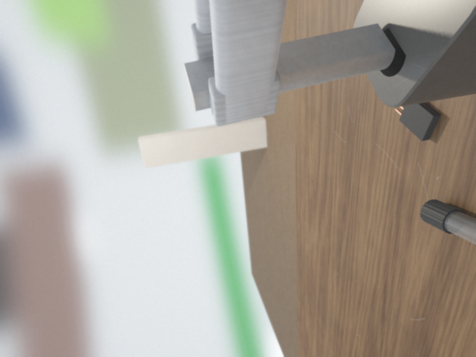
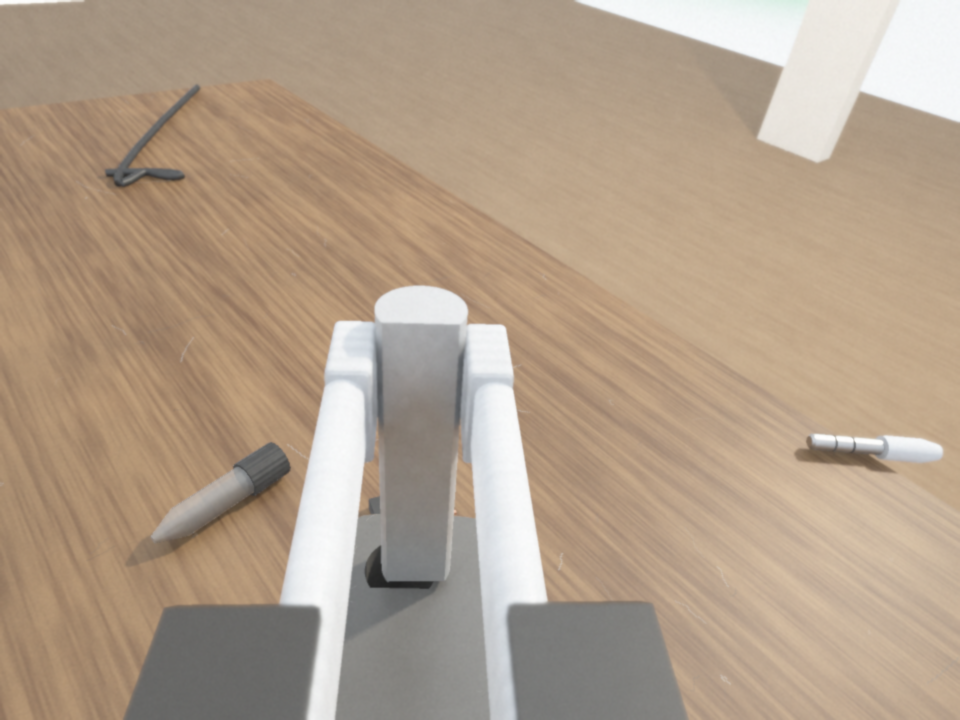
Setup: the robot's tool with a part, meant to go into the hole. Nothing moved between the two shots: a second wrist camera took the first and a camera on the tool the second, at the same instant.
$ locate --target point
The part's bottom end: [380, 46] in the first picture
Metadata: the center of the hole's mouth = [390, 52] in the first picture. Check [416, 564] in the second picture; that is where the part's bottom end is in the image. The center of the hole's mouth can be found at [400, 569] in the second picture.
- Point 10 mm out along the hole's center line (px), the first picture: [364, 56]
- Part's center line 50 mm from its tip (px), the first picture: [246, 75]
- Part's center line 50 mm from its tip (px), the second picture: [419, 398]
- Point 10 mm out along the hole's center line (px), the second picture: [402, 543]
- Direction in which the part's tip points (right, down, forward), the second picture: [-0.06, 0.81, 0.58]
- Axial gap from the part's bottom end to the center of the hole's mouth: 1.9 mm
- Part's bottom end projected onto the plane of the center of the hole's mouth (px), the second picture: [415, 569]
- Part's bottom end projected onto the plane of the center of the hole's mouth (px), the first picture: [385, 45]
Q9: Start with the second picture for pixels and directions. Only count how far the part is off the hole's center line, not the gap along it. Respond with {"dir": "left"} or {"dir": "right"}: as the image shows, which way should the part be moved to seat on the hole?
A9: {"dir": "left"}
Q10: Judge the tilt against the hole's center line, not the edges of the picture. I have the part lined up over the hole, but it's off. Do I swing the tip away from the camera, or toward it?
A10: Away from the camera.
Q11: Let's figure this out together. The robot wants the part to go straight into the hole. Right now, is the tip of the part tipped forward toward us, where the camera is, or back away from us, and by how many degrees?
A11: Forward toward us, 3 degrees.
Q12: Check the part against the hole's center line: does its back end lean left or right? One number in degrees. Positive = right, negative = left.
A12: -2
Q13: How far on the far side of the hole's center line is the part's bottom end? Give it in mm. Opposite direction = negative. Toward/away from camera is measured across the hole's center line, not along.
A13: 0.4
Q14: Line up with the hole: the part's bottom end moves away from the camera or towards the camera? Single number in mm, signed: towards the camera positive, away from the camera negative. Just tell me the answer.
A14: 0.4
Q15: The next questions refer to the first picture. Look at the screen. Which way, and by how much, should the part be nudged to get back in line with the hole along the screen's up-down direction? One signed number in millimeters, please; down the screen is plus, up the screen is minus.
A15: +2.4 mm
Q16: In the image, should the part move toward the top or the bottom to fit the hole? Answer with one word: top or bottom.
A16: bottom
